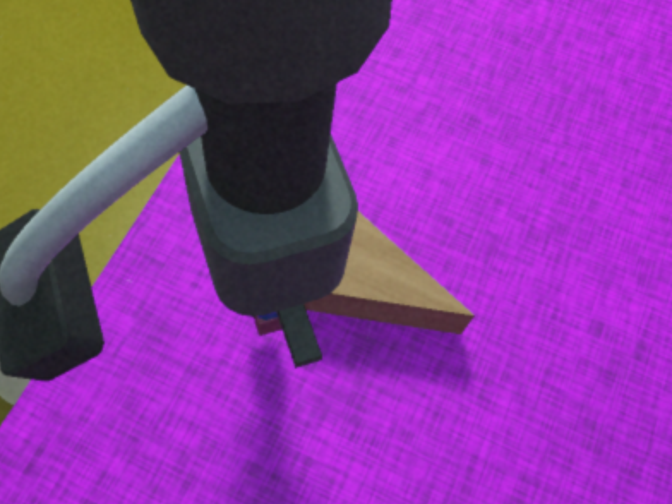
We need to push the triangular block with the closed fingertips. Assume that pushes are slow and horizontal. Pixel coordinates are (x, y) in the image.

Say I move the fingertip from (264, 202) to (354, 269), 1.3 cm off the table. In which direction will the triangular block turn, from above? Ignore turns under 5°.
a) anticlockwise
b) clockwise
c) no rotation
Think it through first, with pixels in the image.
In the image, it goes mostly right.
The center of mass is at (367, 277).
The push's line passes through the center of mass.
Pushing right, through the center of mass, slides it with almost no turn.
Answer: c
